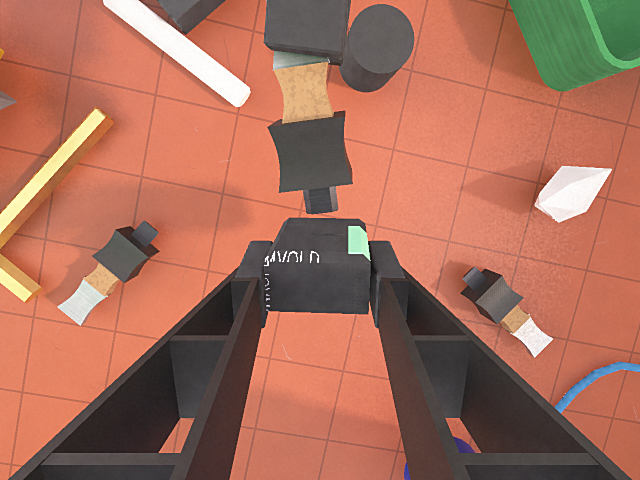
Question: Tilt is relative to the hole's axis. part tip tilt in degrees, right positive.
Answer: 8
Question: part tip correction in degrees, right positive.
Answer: -8
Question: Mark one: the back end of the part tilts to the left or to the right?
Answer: left
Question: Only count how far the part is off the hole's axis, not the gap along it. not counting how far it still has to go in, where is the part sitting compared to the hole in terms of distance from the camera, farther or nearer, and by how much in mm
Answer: nearer, 18.7 mm
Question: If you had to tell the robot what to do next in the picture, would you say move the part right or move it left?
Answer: I'd say move it right.
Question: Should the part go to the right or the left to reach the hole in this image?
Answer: The right
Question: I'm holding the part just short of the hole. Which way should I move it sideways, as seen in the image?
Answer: Right.
